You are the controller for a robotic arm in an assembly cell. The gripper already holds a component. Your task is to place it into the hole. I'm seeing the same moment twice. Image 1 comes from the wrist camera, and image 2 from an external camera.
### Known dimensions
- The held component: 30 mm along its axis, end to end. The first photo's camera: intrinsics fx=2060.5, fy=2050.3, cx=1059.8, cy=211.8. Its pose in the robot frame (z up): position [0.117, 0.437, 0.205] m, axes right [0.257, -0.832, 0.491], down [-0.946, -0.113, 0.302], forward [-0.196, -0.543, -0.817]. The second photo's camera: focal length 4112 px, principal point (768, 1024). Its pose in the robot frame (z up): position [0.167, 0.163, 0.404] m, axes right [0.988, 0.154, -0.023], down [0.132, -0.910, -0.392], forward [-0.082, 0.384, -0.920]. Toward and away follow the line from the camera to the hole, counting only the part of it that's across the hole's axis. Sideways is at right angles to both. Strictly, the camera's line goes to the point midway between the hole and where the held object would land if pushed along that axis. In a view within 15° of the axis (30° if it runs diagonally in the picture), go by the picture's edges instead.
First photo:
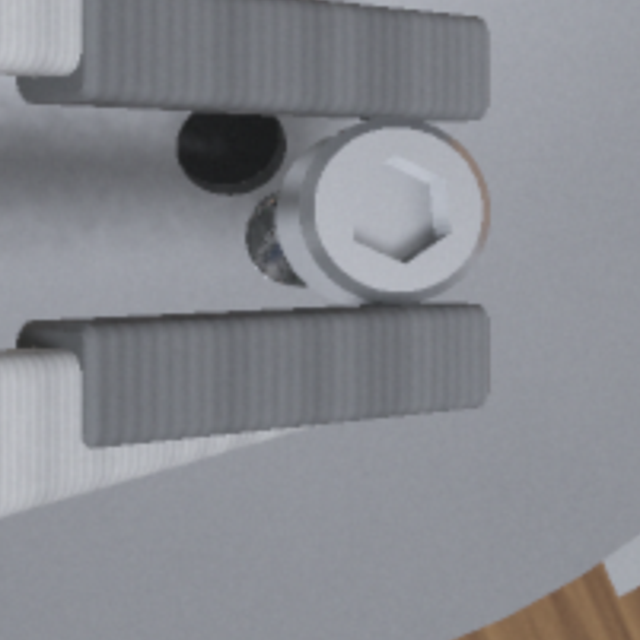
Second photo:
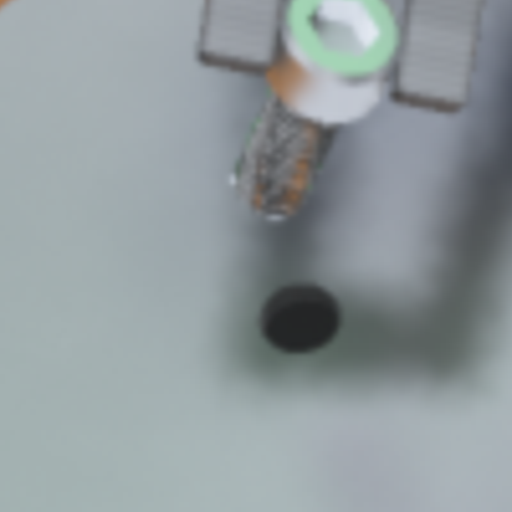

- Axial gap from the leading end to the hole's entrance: 26.3 mm
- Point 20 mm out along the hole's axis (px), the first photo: (272, 215)
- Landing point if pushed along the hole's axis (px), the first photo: (240, 144)
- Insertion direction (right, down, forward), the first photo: [-0.49, -0.30, 0.82]
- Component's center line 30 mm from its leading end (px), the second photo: (342, 27)
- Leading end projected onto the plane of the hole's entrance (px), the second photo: (301, 324)

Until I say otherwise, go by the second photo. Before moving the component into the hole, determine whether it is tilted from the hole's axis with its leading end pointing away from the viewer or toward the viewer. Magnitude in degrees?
Away, 7 degrees
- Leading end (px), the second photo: (269, 185)
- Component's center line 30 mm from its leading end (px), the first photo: (398, 210)
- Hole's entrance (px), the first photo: (231, 146)
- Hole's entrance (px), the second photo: (300, 318)
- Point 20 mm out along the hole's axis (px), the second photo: (276, 214)
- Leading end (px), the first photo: (297, 237)

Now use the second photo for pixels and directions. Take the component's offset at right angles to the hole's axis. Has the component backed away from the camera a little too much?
No

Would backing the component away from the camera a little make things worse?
No

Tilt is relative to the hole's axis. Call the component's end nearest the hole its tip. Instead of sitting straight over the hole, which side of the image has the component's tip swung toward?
Left

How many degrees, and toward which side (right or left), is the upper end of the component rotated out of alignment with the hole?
20° to the right
